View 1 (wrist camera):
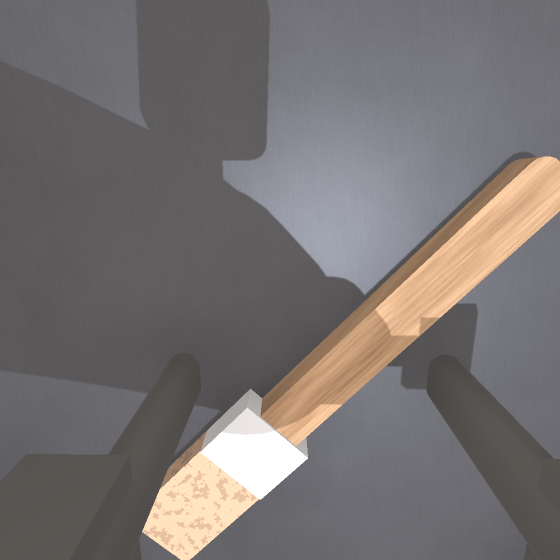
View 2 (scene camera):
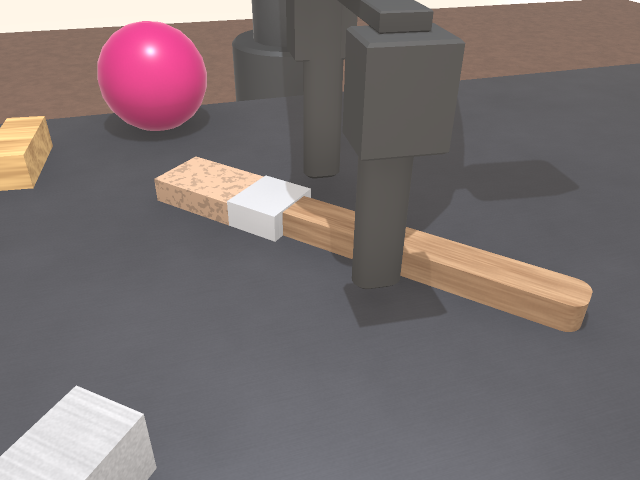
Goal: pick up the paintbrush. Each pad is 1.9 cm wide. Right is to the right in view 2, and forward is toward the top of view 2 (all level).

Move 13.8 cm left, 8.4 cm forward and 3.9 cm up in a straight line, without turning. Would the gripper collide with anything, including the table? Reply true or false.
true
